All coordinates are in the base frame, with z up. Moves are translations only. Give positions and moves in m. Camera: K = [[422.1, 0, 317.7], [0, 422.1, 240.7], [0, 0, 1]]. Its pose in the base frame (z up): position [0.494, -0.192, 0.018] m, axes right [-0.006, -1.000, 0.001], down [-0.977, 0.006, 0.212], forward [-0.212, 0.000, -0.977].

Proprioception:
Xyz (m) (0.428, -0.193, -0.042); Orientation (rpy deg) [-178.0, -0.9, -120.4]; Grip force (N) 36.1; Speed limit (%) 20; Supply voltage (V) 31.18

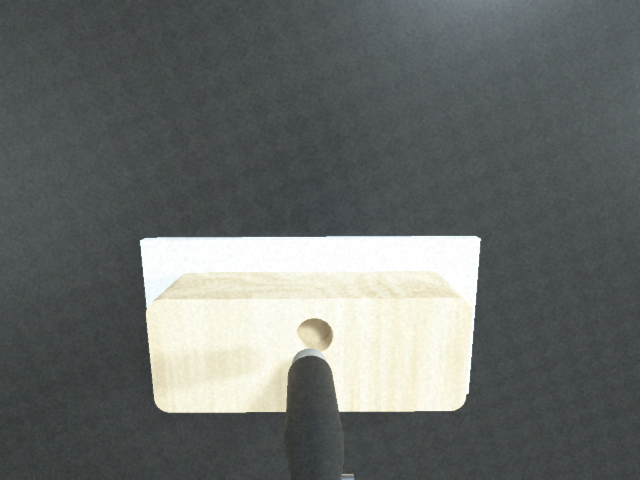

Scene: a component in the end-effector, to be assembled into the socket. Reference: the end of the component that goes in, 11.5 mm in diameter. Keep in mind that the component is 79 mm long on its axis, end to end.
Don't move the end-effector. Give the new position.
(0.428, -0.193, -0.042)

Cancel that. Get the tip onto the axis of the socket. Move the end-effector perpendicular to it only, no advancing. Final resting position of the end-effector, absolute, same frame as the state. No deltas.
(0.433, -0.195, -0.042)
